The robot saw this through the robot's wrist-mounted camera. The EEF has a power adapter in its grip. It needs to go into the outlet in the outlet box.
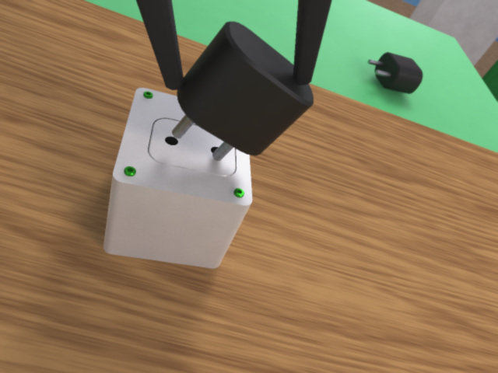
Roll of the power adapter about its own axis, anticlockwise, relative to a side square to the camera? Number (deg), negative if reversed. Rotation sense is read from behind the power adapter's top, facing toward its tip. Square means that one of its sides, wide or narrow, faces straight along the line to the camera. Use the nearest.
23
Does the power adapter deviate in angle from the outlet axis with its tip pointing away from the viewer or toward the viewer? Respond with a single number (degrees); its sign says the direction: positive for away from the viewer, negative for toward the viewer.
-5
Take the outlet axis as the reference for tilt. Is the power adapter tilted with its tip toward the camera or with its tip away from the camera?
It's tilted 5° with its tip toward the camera.
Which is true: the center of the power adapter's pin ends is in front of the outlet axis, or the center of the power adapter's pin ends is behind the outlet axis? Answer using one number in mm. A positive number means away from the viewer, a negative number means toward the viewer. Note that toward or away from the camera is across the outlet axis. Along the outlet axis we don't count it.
-4.9
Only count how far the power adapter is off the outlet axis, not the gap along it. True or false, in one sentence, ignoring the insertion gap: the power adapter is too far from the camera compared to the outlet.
False, it is not too far from the camera.
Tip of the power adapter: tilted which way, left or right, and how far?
20° to the left
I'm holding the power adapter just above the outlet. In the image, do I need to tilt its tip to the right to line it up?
Yes
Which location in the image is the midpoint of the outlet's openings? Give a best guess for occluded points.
(194, 146)
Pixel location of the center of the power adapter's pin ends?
(196, 146)
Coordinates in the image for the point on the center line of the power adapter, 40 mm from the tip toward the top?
(262, 73)
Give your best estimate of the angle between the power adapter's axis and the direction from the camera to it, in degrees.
58°
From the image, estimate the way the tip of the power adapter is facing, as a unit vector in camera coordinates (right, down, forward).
[-0.64, 0.57, 0.52]
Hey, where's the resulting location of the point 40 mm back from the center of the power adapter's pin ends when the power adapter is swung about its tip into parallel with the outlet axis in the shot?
(225, 56)
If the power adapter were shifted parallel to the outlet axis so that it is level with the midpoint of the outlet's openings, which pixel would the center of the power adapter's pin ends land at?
(194, 154)
